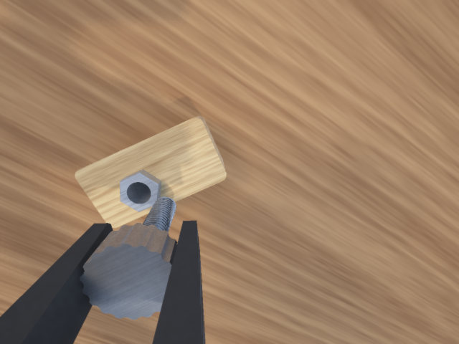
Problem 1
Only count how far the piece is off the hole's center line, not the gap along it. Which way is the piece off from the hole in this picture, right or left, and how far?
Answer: Right, 14 mm

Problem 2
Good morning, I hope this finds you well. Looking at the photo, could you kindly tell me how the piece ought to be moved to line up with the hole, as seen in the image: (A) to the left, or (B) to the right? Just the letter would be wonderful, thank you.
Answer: A

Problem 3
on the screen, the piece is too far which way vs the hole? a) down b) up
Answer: a
